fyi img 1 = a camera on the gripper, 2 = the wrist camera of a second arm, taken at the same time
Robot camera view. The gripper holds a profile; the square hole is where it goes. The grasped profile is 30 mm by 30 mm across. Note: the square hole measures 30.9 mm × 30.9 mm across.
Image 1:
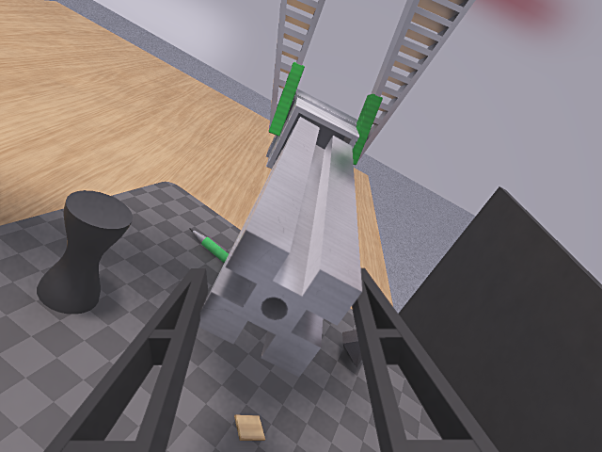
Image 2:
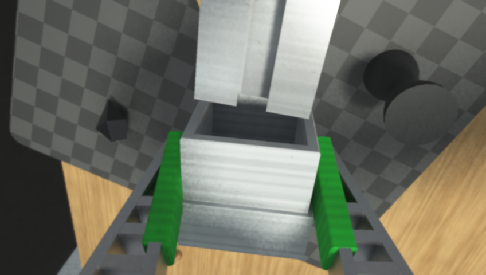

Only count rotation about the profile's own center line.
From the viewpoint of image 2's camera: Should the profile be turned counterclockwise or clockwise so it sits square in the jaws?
Counterclockwise
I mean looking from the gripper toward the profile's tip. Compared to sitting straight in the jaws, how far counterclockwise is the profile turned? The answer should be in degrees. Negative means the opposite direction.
-28
